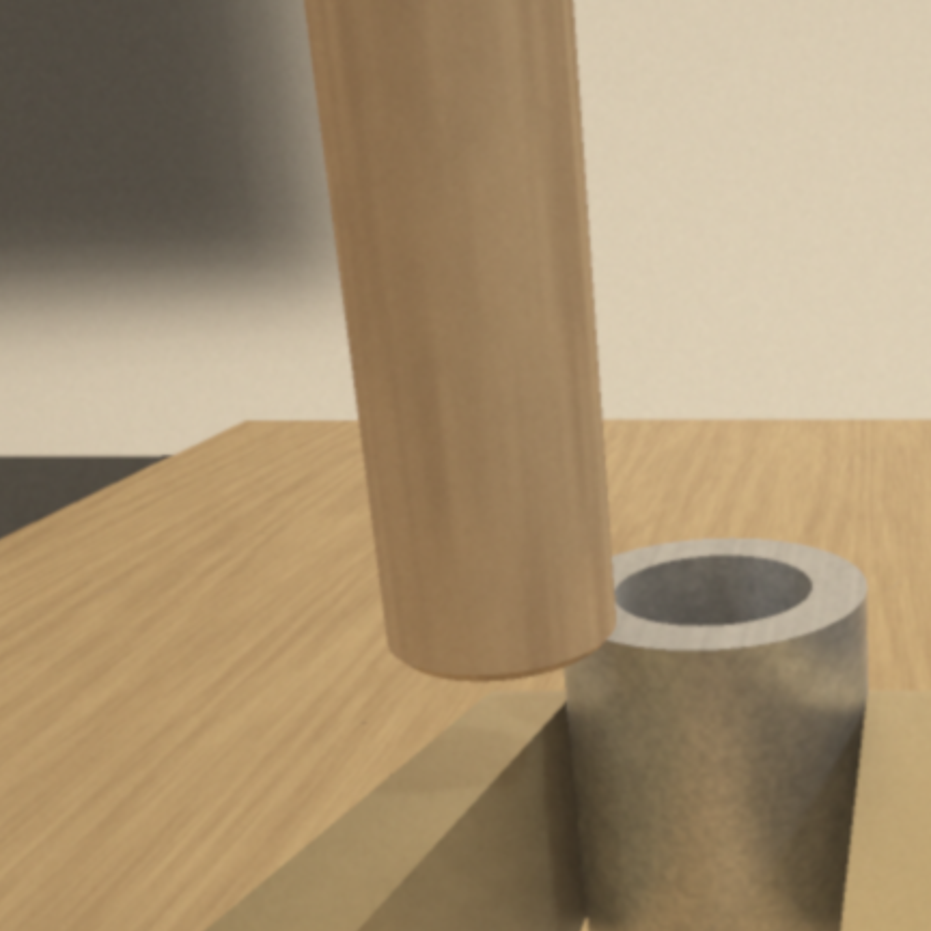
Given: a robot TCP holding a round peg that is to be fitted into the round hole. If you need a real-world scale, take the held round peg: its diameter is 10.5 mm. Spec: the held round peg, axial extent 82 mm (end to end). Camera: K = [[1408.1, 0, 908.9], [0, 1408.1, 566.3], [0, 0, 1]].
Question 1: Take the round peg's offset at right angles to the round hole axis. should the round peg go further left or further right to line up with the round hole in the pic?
further right

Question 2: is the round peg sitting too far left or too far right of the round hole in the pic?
too far left

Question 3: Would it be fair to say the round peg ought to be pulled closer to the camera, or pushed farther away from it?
pushed

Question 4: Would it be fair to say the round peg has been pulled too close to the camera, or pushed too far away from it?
pulled

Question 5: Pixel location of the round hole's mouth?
(714, 588)

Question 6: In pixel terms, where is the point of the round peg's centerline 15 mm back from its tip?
(474, 326)

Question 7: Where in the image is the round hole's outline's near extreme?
(723, 625)

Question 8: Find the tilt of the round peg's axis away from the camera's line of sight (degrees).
68

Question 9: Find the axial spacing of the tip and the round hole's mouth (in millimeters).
2.1

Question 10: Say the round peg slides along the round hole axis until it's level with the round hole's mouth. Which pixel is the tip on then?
(509, 680)

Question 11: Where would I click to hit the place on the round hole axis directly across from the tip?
(712, 553)

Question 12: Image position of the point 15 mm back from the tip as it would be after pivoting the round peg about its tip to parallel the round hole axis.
(471, 326)
